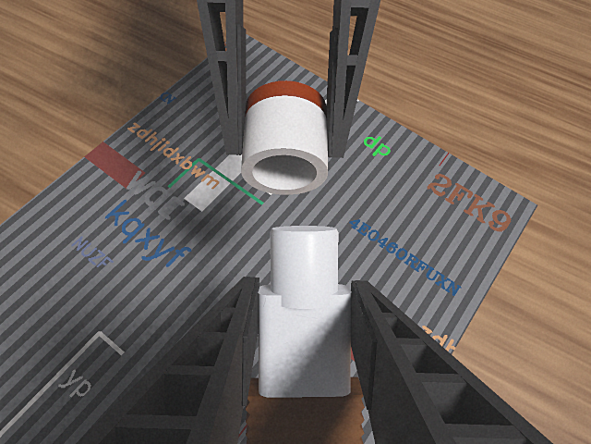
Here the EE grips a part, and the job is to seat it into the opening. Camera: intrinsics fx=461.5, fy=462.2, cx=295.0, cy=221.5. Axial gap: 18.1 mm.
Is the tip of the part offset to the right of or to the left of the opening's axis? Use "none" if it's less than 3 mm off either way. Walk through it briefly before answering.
Tip at (304, 228), opening at (284, 173)
Gap along the axis ≈ 18.1 mm
Pushed straight in, it lands at (304, 172)
Its miss has a component of 19.8 px to the right
Scale that way ≈ 3.39 px/mm
Offset = 19.8 / 3.39 = 5.8 mm
So: Right

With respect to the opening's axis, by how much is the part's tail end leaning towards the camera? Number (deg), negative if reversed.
-31

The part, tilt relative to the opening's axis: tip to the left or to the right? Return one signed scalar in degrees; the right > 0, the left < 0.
-1

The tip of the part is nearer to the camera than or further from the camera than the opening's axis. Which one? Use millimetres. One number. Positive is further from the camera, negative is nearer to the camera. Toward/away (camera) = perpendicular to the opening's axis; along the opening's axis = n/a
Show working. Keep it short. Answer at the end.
Tip at (304, 228), opening at (284, 173)
Gap along the axis ≈ 18.1 mm
Pushed straight in, it lands at (304, 172)
Its miss has a component of 1.0 px nearer to the camera
Scale that way ≈ 1.81 px/mm
Offset = 1.0 / 1.81 = 0.6 mm
So: -0.6

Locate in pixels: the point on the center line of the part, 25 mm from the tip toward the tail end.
(304, 316)

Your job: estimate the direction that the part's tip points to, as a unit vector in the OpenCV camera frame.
[0.00, -1.00, -0.08]

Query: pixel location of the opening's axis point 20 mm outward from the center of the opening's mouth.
(283, 235)

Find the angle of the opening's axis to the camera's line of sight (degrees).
58 degrees

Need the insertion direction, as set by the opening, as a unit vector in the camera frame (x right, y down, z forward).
[0.01, -0.90, 0.44]

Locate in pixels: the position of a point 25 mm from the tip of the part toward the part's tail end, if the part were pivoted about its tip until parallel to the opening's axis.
(303, 317)
